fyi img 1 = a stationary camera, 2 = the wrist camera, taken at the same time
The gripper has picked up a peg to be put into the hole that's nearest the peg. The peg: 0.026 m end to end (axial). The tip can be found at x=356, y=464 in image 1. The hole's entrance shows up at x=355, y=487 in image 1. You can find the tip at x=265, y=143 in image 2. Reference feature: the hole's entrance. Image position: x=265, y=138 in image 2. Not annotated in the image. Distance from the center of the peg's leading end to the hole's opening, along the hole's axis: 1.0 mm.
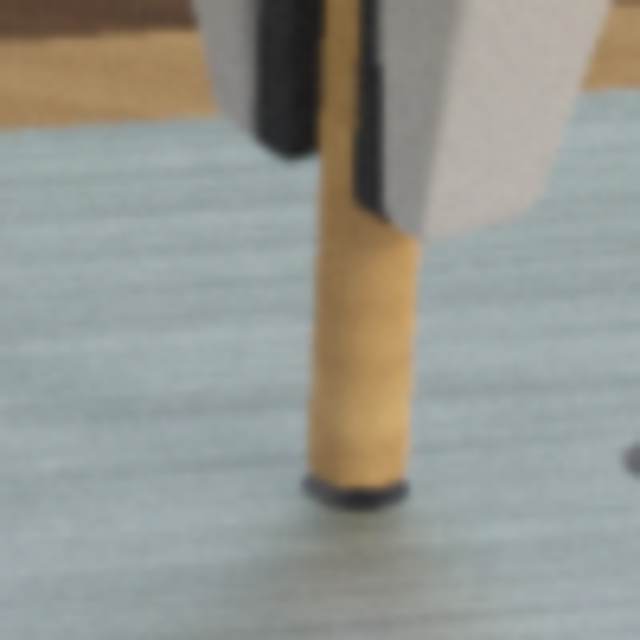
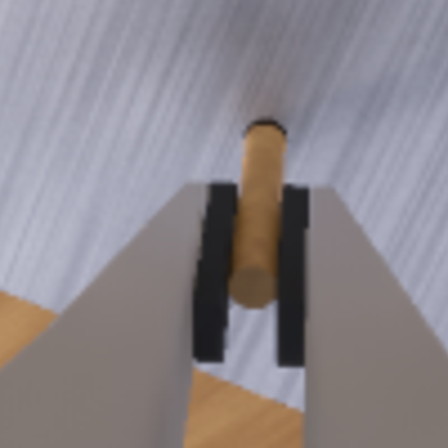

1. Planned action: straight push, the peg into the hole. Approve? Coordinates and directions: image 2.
Yes. It's lined up and straight, so push it straight in.
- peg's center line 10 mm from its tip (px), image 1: x=367, y=241
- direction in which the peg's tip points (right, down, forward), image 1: [-0.05, 0.83, 0.55]
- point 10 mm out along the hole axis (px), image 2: x=261, y=186
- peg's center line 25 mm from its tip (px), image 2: x=253, y=279
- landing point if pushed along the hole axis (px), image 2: x=265, y=138
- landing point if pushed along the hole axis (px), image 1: x=355, y=486
